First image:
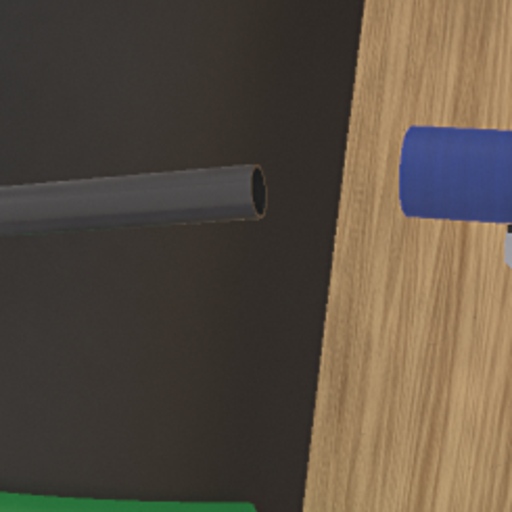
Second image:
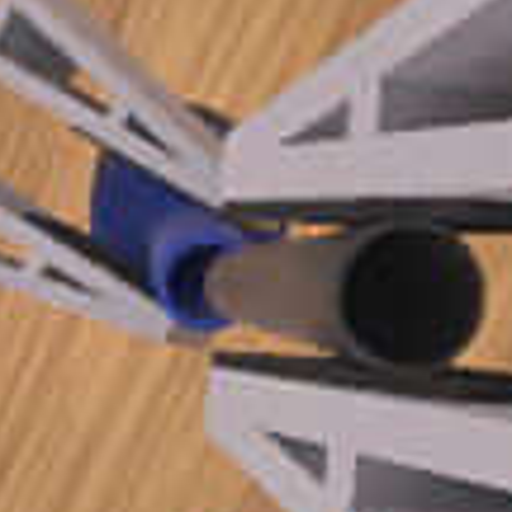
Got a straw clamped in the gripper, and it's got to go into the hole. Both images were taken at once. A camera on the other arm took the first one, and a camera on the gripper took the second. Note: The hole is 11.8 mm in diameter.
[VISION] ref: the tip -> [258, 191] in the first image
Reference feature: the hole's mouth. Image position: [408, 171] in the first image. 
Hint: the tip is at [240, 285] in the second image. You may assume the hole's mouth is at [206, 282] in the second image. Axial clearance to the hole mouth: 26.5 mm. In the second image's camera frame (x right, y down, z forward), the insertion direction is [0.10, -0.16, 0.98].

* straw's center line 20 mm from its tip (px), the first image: [153, 199]
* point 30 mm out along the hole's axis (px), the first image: [239, 161]
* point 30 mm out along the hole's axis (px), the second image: [215, 317]
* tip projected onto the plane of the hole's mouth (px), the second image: [229, 257]
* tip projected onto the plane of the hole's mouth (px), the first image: [407, 201]
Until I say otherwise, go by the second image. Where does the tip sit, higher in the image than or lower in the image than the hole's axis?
higher
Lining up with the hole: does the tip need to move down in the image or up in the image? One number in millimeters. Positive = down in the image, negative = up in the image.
3.9
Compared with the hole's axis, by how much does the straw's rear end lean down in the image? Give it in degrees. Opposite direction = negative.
-9.0
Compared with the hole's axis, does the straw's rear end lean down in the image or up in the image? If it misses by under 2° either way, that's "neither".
up
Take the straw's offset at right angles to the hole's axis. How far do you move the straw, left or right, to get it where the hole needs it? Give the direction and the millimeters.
3.4 mm left
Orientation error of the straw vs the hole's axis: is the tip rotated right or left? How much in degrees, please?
0.0°
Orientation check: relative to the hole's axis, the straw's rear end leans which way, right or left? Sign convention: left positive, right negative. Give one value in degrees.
0.0
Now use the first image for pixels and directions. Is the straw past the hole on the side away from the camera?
Yes
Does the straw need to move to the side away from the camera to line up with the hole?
No
